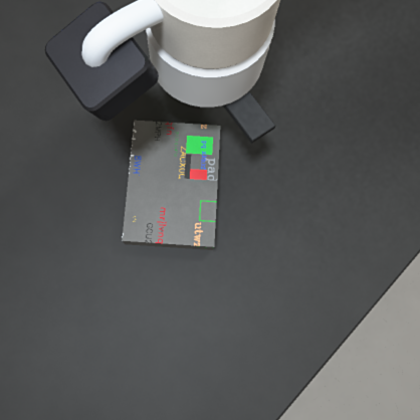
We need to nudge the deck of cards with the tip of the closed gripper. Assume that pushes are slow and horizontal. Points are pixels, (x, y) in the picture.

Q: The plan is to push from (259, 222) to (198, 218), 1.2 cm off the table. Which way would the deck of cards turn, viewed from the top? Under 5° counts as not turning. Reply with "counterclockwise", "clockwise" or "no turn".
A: clockwise
